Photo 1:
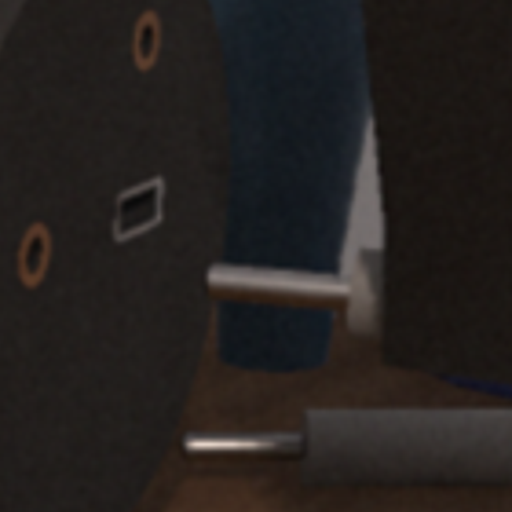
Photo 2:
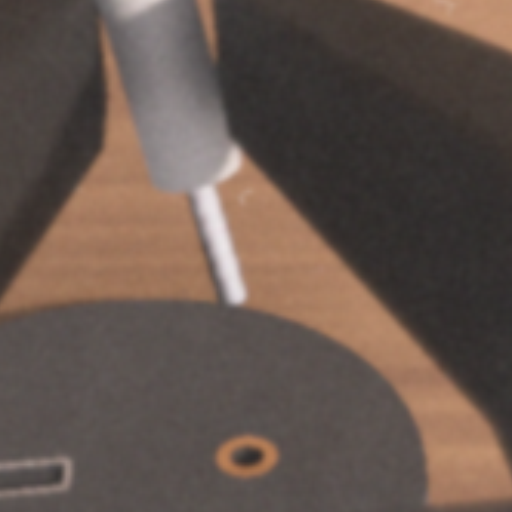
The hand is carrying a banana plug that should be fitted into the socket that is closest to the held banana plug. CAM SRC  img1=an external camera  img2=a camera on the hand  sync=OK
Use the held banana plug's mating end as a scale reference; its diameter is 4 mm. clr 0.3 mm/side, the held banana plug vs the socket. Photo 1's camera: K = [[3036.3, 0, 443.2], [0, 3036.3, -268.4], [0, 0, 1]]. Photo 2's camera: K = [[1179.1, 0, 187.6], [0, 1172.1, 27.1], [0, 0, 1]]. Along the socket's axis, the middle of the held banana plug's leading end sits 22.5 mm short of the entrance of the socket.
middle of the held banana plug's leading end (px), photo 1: (206, 281)
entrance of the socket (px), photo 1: (34, 255)
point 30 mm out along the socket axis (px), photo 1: (265, 287)
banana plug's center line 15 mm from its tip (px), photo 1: (332, 292)
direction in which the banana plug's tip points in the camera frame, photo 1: [-0.99, -0.06, 0.16]
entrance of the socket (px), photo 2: (247, 456)
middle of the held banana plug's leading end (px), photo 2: (234, 299)
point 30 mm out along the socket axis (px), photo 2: (229, 246)
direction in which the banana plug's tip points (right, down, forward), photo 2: [0.26, 0.92, 0.29]
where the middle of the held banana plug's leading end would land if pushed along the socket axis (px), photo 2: (246, 455)
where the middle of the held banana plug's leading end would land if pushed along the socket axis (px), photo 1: (34, 257)
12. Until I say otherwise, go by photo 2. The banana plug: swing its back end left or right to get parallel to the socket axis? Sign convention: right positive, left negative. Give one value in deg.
10
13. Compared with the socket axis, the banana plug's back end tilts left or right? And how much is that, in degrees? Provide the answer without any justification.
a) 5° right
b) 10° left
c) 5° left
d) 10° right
b
